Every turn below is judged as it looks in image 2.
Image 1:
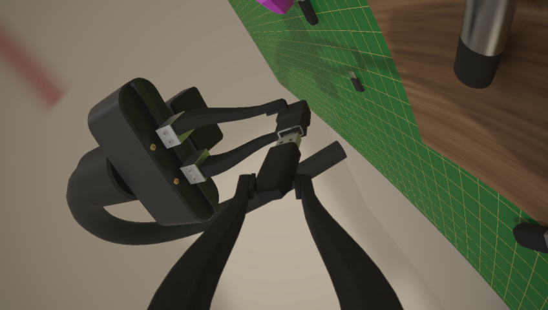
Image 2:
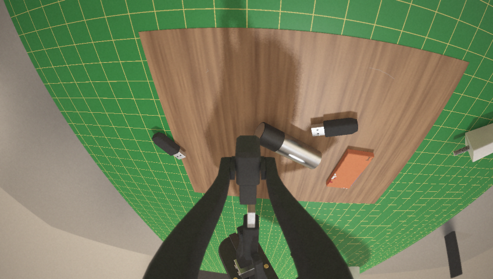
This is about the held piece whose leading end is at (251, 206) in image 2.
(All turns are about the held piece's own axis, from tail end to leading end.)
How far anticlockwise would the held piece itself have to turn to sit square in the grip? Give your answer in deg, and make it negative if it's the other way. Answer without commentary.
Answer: 26
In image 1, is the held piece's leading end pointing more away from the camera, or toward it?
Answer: away
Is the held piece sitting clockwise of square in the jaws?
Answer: yes
